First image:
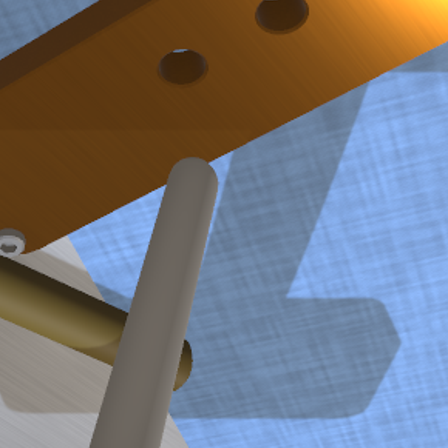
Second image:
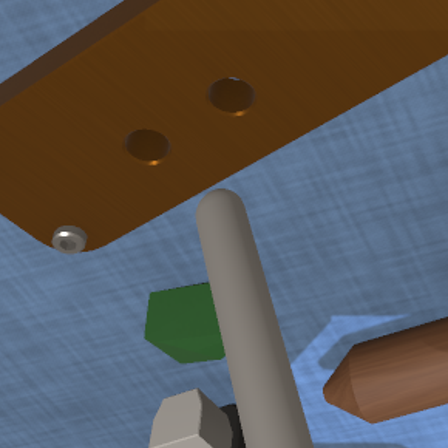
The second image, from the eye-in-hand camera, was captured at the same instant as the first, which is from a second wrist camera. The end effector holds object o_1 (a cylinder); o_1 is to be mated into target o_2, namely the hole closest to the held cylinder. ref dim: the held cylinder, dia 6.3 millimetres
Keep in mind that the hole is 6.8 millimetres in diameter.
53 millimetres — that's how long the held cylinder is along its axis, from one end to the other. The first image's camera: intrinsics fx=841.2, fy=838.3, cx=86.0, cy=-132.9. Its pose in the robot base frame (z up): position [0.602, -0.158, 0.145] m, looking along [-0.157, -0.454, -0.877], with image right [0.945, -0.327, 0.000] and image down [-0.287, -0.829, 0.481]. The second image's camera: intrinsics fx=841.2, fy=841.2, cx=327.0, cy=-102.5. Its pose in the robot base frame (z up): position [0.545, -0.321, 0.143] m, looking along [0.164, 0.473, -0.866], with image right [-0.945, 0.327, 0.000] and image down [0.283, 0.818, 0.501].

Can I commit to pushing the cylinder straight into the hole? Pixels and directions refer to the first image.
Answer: Not yet. Tilt the cylinder's back end 17° to the right and 3° away from the viewer, pivoting on its leading end. Then slide it straight in.
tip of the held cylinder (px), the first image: (197, 165)
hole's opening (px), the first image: (182, 68)
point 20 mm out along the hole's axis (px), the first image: (198, 178)
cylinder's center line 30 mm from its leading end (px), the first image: (138, 392)
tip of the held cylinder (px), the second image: (216, 195)
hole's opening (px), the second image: (231, 97)
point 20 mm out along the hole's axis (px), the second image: (215, 209)
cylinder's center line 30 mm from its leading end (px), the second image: (275, 429)
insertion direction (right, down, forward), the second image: [0.00, -0.50, 0.87]
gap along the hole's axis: 18 mm
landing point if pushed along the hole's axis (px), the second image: (230, 97)
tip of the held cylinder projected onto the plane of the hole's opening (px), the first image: (183, 68)

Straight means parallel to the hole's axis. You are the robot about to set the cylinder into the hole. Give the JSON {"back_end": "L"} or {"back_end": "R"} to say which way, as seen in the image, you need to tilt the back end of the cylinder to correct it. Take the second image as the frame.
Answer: {"back_end": "L"}
